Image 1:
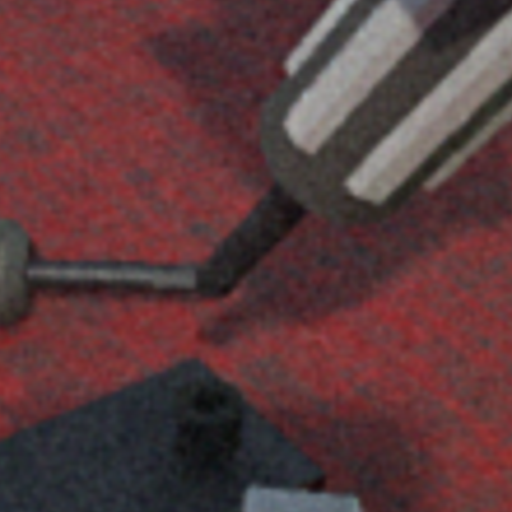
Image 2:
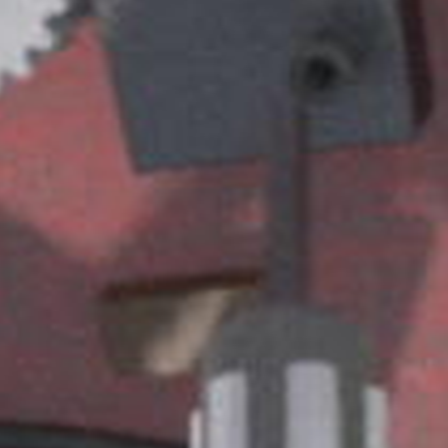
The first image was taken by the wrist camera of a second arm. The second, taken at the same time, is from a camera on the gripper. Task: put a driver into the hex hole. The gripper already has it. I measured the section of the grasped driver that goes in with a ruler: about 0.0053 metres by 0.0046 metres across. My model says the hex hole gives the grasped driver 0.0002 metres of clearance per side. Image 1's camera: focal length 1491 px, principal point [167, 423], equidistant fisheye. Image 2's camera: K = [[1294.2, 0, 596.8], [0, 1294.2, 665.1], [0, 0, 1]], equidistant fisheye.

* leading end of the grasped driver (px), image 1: [210, 285]
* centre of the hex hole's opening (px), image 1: [208, 401]
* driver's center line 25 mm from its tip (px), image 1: [296, 192]
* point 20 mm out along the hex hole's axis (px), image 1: [209, 283]
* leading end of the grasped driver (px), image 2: [288, 111]
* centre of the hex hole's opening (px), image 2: [319, 74]
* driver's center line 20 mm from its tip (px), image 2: [287, 242]
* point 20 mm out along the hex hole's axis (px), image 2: [282, 120]
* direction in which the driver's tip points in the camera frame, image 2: [-0.10, -0.96, 0.24]
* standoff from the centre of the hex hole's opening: 18.9 mm
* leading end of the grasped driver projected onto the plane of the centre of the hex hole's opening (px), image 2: [323, 69]
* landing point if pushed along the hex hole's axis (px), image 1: [209, 396]

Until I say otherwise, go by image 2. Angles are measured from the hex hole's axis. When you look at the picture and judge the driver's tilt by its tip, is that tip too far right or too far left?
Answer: The tip is too far left.

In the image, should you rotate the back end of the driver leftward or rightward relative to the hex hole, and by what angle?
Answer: Leftward, 8.1°

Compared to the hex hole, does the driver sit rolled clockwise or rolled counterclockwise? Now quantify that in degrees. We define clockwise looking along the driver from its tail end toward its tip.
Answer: Hard to tell from this view: probably between 13.0° clockwise and 15.0° counterclockwise. I'd look again from closer, or from another side.

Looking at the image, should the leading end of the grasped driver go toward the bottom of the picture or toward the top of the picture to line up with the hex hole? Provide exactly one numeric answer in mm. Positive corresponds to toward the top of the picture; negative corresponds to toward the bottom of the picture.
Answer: -0.8

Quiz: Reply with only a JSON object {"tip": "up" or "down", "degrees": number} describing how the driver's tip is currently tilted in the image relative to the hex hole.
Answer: {"tip": "up", "degrees": 33.2}

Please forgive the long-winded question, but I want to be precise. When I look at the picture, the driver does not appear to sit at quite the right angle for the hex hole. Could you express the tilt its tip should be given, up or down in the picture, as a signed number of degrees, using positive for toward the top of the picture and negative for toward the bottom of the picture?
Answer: -33.2°
